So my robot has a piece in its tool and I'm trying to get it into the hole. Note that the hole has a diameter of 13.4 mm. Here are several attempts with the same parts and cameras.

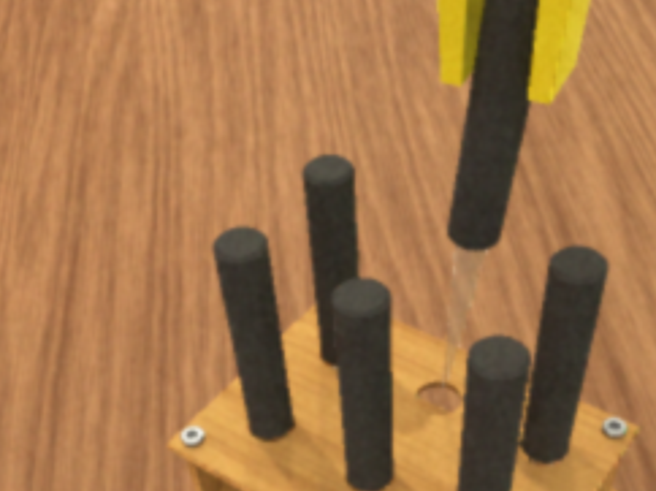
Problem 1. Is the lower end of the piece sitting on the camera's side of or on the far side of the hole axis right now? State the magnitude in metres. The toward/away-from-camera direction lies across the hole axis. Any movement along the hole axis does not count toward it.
0.004 m to the far side
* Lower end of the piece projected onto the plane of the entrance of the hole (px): [444, 388]

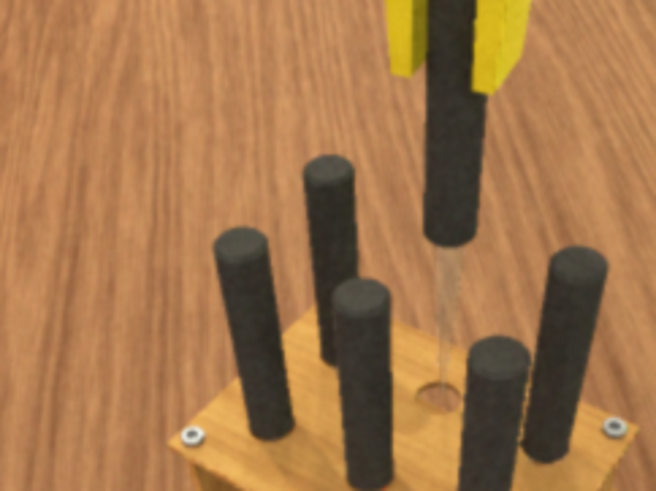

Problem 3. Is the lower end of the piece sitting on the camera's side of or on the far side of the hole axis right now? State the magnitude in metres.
0.001 m to the far side
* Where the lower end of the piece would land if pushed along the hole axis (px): [442, 395]

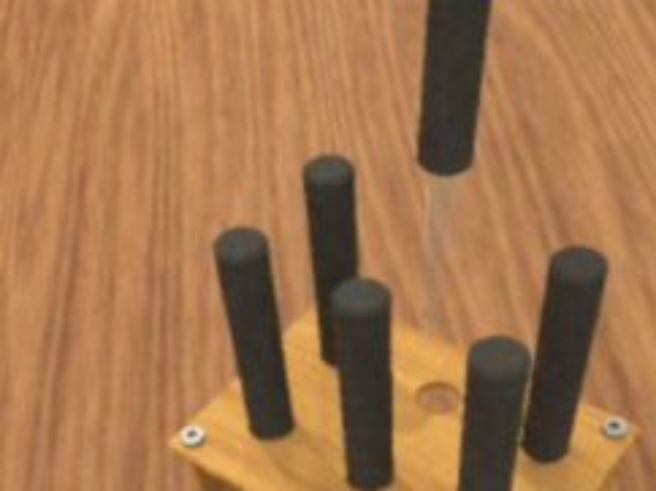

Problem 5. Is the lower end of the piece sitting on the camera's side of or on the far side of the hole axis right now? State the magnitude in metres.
0.004 m to the far side
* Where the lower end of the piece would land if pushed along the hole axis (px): [426, 389]
